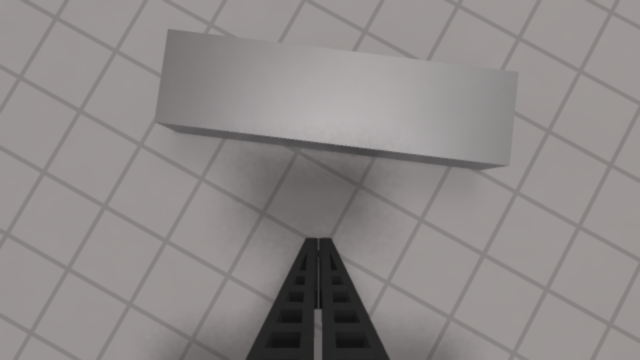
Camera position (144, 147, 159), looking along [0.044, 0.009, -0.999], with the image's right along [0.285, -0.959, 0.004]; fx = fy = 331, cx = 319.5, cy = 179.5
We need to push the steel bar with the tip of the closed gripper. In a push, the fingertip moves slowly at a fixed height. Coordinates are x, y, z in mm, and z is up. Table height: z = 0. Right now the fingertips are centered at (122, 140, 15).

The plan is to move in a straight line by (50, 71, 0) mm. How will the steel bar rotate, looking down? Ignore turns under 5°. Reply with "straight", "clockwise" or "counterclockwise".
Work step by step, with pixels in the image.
The push goes from (318, 246) to (197, 90).
In the image, it goes mostly up.
The center of mass is at (335, 104).
The push's line passes left of the center of mass.
Pushing up, left of the center of mass, turns it clockwise.
Answer: clockwise

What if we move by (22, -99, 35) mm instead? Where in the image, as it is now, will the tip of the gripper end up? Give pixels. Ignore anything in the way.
(628, 284)

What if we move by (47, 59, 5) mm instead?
(216, 101)

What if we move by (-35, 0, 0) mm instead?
(295, 324)

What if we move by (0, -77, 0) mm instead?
(490, 297)
